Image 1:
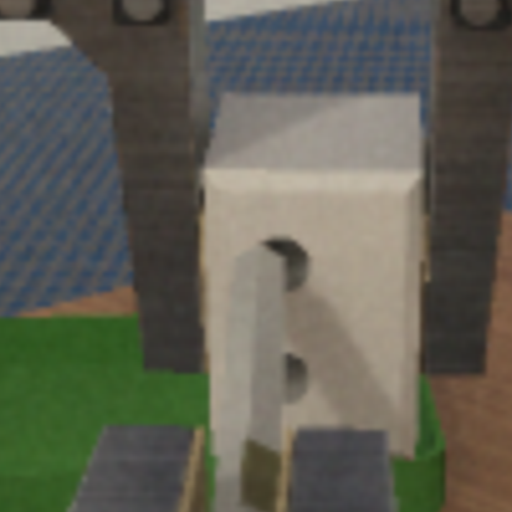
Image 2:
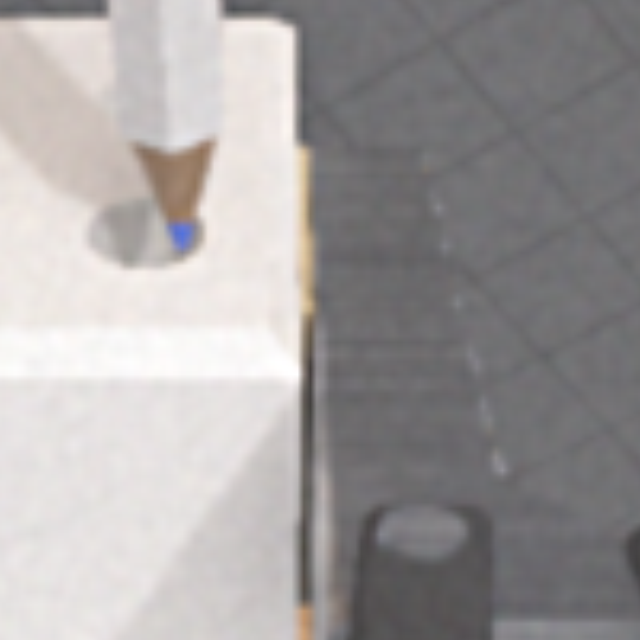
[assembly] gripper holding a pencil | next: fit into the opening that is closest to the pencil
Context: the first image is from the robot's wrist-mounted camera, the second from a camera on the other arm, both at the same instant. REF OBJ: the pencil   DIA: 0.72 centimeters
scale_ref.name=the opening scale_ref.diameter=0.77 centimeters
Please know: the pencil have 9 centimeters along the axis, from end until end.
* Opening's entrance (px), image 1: x=280, y=265
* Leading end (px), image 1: x=260, y=245
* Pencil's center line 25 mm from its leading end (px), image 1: x=256, y=319
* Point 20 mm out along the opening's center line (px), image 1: x=272, y=324
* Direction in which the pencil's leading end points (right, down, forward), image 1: [-0.03, -0.51, 0.86]
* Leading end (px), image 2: x=182, y=245
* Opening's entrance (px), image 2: x=145, y=233
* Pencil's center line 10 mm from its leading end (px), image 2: x=172, y=112
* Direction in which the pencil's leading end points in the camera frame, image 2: [0.04, 0.79, 0.62]
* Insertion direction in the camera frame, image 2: [0.00, 0.78, 0.62]
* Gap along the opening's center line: 1 mm
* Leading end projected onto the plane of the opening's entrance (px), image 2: x=182, y=264
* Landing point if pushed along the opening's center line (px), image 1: x=261, y=241
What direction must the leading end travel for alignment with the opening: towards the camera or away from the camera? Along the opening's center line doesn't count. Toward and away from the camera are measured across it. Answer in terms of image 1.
Away
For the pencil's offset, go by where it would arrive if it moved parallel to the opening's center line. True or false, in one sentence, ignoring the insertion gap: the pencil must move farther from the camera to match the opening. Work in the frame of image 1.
True, it must move farther from the camera.
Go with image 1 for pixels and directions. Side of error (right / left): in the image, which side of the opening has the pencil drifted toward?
Left
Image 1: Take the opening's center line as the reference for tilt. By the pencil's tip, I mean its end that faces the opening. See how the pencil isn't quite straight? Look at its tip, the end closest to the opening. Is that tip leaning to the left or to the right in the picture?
Left
